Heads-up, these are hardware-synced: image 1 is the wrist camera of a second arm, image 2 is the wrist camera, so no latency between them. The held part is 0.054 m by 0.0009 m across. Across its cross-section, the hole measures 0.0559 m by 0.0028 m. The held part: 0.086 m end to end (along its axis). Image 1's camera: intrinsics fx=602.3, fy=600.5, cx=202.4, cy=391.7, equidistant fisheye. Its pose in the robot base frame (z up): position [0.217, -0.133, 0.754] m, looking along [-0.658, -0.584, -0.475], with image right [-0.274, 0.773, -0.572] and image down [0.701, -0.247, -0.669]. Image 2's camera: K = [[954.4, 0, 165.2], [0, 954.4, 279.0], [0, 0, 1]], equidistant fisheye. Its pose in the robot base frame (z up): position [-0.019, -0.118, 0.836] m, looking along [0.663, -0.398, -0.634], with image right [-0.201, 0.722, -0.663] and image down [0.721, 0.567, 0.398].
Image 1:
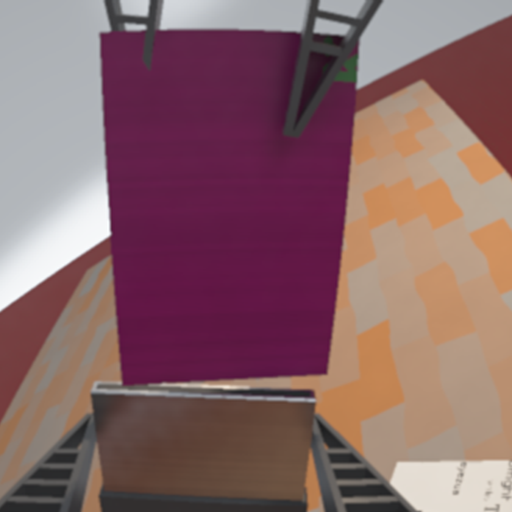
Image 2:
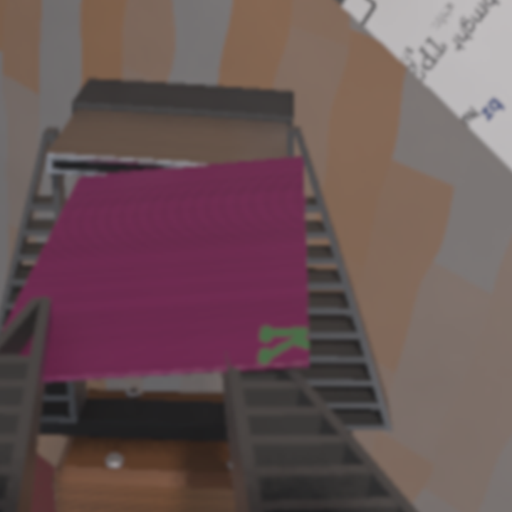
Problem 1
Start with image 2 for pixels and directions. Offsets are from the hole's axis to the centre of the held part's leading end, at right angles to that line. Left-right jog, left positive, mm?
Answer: 5.3 mm
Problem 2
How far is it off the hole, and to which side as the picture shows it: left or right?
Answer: 5.3 mm to the right
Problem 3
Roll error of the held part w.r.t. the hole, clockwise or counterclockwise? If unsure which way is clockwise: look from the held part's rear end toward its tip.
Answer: counterclockwise
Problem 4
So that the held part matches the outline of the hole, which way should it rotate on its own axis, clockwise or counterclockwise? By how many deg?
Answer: clockwise, 10 degrees
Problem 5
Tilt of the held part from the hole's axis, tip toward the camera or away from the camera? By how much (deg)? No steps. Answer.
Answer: toward, 1 degree
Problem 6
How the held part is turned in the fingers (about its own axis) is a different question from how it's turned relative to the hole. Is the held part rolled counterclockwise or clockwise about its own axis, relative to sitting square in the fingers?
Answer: counterclockwise
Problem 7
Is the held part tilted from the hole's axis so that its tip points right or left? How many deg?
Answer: left, 1 degree
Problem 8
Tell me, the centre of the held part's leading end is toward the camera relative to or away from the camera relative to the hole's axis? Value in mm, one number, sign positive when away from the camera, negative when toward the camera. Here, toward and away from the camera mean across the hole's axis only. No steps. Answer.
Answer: -3.7
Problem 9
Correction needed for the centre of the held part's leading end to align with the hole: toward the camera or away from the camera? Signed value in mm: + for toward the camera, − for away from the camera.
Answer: -3.7
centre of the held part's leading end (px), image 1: (226, 379)
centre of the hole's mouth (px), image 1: (202, 390)
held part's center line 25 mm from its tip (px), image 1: (228, 292)
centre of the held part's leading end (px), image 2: (189, 167)
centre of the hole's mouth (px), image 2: (164, 171)
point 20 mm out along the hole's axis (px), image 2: (153, 205)
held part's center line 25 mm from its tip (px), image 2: (178, 211)
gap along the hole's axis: 1.9 mm
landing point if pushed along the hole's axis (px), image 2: (190, 164)
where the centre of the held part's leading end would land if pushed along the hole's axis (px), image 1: (226, 385)
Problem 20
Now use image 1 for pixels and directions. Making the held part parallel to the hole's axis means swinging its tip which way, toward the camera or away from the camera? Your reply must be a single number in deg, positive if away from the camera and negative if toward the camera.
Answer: -1
